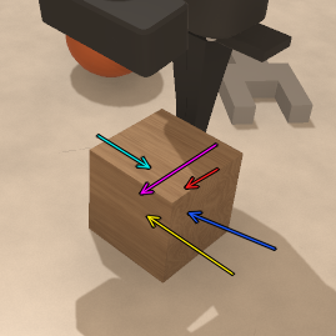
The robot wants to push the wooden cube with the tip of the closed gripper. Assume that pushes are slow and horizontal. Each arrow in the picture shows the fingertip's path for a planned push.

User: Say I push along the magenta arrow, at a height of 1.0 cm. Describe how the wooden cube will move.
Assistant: It slides, and turns counterclockwise by about 25° (seen from above).
